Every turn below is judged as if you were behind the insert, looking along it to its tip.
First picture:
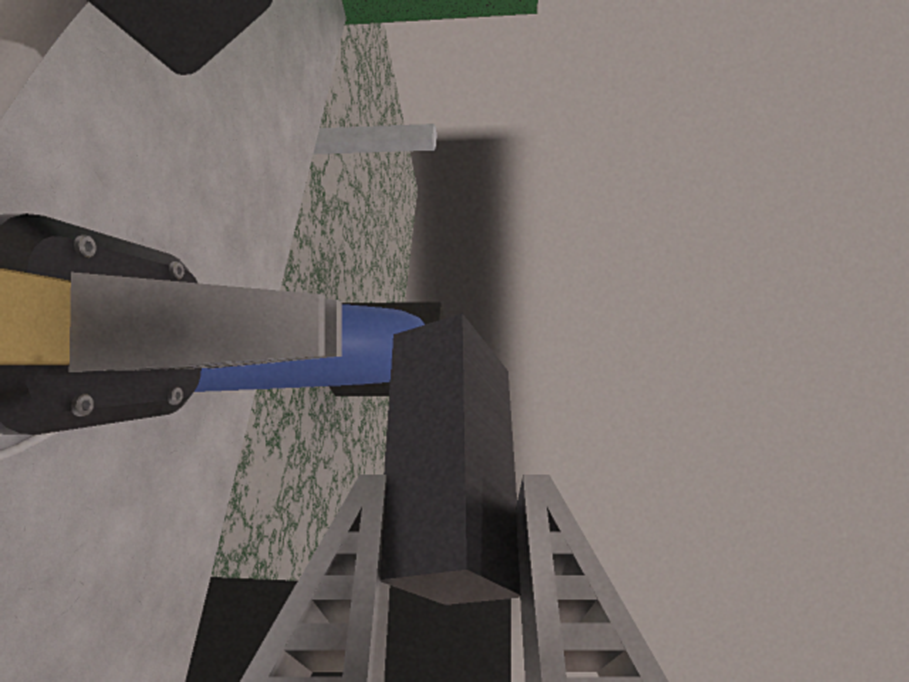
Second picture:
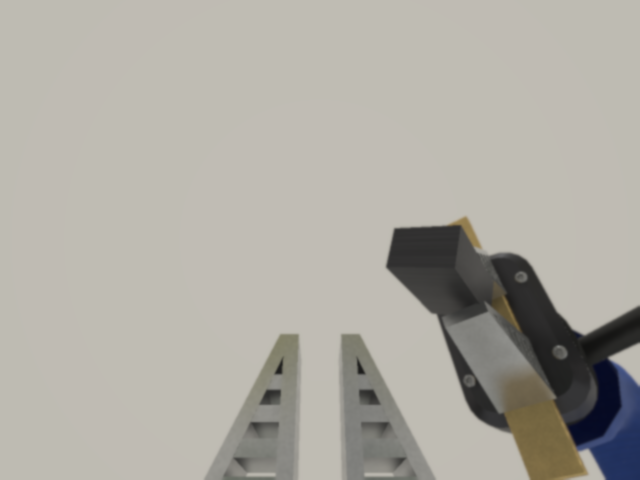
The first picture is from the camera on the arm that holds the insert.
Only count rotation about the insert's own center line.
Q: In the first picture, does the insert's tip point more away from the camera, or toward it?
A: away
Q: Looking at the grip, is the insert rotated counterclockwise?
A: yes
